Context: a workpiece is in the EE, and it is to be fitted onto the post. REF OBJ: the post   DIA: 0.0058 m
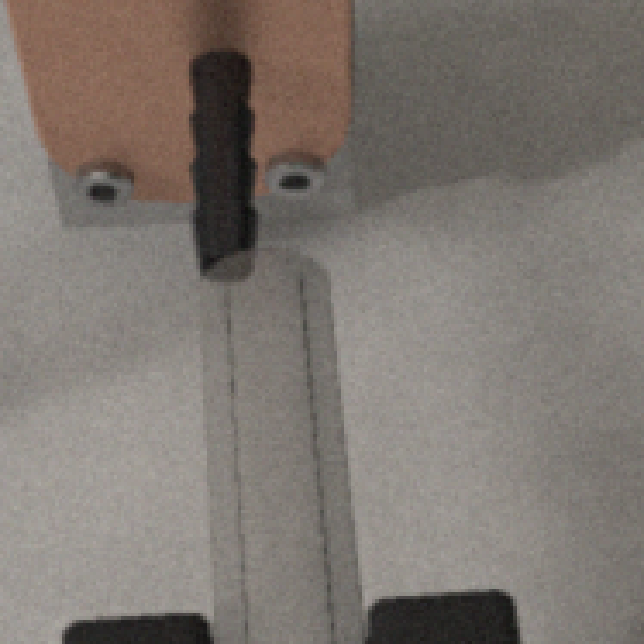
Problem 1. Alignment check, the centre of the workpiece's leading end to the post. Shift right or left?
left

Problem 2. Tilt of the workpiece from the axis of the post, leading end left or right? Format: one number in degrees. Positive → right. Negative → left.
-2
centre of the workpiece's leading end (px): (263, 281)
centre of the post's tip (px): (226, 269)
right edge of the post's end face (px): (254, 268)
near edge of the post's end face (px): (225, 254)
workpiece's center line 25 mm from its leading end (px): (286, 584)
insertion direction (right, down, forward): [-0.03, -0.77, 0.63]
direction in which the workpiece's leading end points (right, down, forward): [-0.06, -0.77, 0.64]
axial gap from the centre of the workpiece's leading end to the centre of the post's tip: 1.2 mm
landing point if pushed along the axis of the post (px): (262, 268)
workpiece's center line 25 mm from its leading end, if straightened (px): (276, 585)
